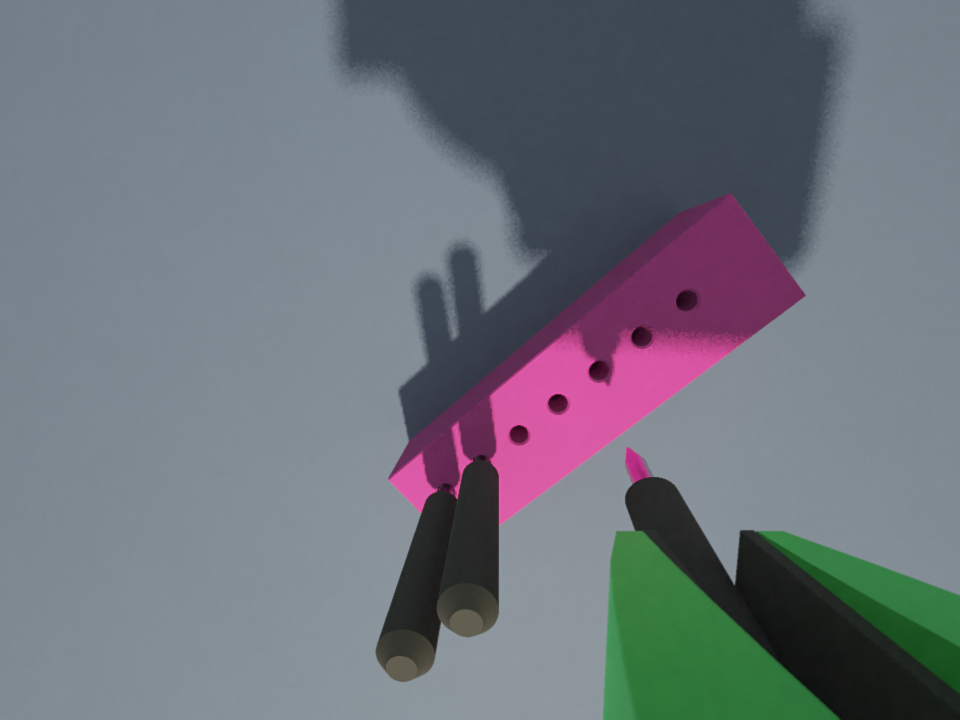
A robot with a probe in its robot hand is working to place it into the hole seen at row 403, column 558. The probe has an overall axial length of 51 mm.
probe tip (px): x=627, y=448
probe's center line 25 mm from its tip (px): x=675, y=548
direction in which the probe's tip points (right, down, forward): [0.12, -0.31, 0.94]
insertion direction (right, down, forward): [0.05, -0.20, 0.98]
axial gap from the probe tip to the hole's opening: 12.1 mm
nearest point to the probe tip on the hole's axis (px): x=567, y=423
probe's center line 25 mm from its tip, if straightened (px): x=692, y=531
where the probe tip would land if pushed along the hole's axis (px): x=609, y=424
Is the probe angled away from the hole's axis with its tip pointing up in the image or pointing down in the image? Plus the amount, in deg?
up, 6°
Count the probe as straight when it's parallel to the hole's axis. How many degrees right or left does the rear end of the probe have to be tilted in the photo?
4° right.
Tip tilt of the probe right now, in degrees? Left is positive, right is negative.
-4°
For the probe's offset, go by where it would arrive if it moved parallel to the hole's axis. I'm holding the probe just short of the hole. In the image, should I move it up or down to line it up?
up
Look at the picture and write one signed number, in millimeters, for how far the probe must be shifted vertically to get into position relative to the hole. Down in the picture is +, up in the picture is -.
-4.8 mm
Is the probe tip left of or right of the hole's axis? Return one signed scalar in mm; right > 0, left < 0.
11.8
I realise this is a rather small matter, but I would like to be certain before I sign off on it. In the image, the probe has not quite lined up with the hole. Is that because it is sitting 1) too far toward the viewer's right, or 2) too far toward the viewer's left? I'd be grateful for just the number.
1
